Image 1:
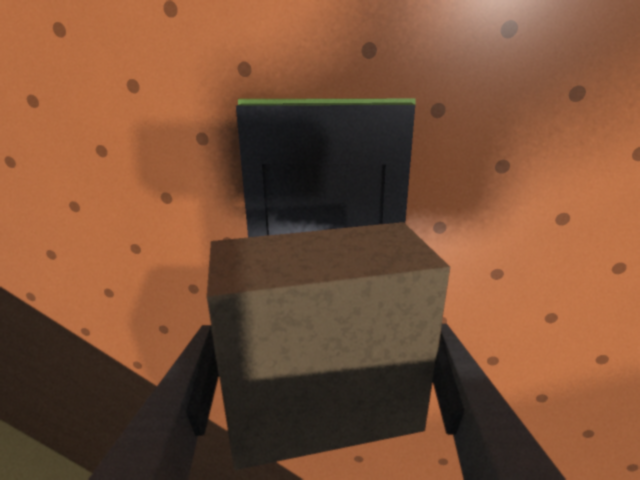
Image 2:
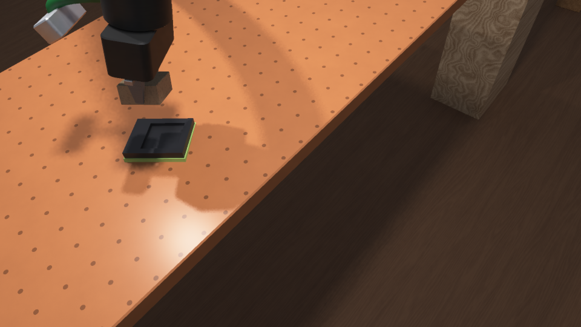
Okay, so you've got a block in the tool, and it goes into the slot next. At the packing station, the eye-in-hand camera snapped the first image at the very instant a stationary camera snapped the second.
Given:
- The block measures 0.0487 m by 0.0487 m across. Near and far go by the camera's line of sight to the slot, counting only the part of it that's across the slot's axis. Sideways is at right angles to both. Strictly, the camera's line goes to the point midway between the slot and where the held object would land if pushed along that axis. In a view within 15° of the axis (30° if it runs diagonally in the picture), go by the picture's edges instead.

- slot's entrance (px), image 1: (323, 222)
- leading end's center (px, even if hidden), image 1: (313, 310)
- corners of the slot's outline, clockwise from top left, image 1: (261, 163), (385, 164), (379, 274), (269, 272)
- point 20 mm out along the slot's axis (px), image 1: (320, 241)
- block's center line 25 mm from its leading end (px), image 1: (335, 376)
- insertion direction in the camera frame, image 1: [0.06, -0.41, 0.91]
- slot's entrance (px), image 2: (163, 135)
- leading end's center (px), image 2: (147, 97)
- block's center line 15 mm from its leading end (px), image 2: (145, 85)
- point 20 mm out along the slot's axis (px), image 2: (158, 124)
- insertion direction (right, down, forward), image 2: [0.06, 0.67, 0.74]
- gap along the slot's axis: 67.0 mm
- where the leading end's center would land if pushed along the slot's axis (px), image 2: (163, 135)
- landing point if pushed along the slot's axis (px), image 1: (324, 221)
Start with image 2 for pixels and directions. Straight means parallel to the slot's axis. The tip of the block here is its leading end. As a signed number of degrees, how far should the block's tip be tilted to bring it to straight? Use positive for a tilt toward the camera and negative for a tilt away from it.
-13°
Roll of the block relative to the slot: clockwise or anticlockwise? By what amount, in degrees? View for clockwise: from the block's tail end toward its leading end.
0 degrees
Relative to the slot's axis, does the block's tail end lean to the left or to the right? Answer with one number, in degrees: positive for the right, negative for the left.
9
